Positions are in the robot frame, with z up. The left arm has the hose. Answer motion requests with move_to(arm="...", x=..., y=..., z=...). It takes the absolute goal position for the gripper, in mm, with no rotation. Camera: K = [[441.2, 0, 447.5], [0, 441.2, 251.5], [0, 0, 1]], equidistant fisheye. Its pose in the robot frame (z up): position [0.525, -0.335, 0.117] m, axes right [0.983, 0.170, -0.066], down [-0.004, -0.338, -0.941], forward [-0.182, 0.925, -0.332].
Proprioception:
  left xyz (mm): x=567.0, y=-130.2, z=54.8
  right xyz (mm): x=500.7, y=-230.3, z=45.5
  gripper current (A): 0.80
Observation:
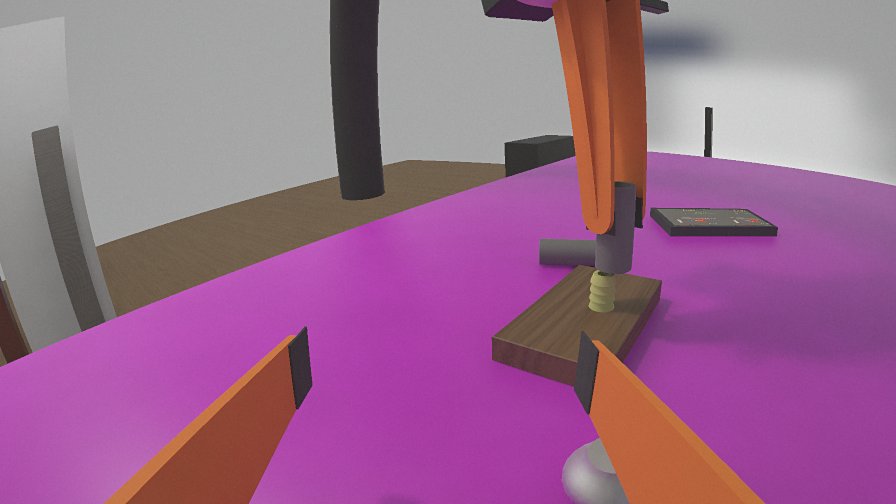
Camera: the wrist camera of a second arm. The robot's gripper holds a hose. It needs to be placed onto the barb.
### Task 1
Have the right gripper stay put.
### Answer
move_to(arm="right", x=500.7, y=-230.3, z=45.5)
